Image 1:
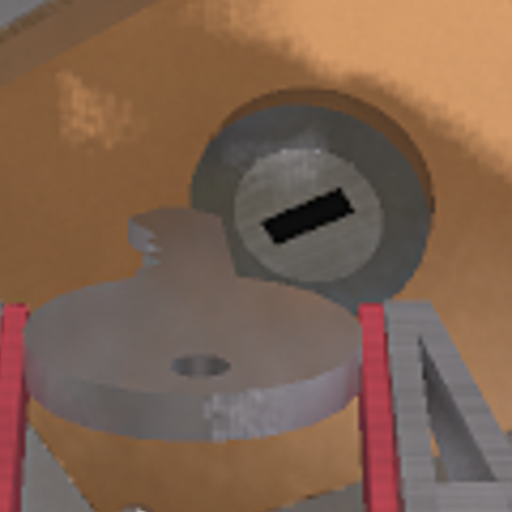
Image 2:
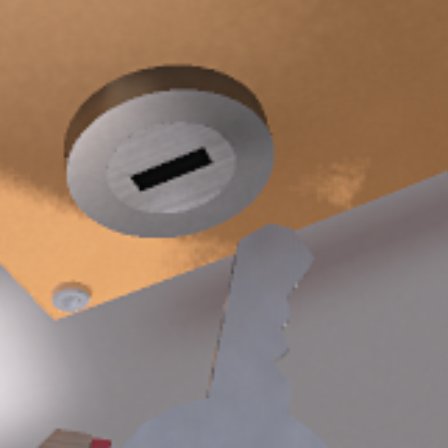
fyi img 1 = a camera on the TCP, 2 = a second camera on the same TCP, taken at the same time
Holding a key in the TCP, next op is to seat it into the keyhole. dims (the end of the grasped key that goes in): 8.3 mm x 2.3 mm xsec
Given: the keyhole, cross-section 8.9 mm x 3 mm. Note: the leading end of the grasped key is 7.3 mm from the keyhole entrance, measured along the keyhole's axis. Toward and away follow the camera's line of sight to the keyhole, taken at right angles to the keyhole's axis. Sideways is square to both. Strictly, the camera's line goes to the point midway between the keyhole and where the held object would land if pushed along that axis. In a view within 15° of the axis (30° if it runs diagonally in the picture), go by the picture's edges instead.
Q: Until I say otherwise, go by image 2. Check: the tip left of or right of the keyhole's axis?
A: Right

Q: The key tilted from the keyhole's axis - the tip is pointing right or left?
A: Right

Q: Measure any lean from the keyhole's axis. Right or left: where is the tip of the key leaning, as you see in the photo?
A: right

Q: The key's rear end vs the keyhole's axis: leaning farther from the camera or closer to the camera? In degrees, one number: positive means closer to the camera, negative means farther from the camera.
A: -6

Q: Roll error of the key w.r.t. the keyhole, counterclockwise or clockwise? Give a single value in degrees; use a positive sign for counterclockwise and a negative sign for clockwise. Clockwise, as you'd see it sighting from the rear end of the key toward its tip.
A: -32

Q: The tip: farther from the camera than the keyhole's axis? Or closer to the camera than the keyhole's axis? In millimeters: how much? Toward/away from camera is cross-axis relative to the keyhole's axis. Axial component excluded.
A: Farther, 5.8 mm

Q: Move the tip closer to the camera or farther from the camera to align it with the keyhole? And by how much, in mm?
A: Closer, 5.8 mm
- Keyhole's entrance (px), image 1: (307, 216)
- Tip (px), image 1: (172, 219)
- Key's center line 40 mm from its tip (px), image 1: (198, 387)
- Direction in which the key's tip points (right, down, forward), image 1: [-0.07, -0.41, 0.91]
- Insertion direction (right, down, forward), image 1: [0.24, -0.58, 0.78]
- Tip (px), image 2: (278, 230)
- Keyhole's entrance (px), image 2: (171, 169)
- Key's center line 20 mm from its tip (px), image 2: (250, 397)
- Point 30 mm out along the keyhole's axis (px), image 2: (216, 400)
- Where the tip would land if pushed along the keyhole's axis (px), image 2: (265, 183)
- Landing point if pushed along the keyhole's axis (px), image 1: (192, 184)
